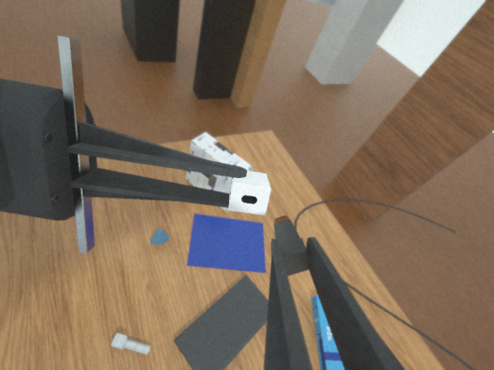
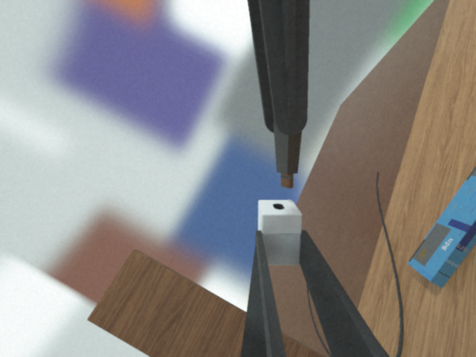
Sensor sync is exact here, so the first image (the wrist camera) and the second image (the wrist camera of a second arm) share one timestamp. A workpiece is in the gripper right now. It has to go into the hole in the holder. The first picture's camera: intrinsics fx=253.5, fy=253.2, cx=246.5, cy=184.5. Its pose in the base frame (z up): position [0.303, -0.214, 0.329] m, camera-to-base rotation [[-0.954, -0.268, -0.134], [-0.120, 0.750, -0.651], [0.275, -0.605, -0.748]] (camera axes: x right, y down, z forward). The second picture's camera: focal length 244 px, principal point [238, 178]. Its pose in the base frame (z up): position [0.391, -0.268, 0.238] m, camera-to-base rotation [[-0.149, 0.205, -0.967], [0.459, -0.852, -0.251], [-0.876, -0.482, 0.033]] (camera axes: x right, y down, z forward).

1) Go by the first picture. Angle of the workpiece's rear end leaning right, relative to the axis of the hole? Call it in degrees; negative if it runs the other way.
0
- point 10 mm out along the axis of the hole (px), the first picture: [250, 207]

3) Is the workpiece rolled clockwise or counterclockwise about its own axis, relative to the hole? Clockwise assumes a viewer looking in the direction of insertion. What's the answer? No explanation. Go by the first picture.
counterclockwise

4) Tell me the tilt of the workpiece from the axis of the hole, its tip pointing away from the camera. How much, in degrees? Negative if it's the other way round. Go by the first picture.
+1
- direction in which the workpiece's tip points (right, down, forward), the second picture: [0.03, 0.98, 0.21]

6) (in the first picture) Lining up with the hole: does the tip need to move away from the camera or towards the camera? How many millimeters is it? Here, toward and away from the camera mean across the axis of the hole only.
towards, 14 mm

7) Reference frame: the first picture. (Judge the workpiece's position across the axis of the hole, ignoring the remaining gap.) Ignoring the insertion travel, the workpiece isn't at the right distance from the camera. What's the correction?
Bring it closer to the camera.
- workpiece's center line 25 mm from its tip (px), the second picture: [287, 139]
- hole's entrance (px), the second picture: [278, 206]
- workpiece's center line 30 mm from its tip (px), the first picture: [291, 252]
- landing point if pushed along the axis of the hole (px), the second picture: [286, 195]
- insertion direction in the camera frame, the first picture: [-0.02, -0.38, 0.93]
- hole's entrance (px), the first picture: [249, 199]
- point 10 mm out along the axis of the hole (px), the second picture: [279, 185]
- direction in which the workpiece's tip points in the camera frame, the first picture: [-0.03, -0.36, 0.93]

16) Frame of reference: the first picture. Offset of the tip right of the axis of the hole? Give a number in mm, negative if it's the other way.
+15

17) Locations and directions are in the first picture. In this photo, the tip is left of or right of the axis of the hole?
right
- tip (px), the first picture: [281, 219]

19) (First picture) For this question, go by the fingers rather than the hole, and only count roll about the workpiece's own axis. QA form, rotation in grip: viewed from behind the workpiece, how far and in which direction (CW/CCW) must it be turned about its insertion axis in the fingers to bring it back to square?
17° CW
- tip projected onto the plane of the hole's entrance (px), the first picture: [280, 215]
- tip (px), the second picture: [286, 186]

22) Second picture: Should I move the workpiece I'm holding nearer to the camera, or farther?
I should move it nearer.

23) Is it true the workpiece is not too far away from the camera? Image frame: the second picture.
No
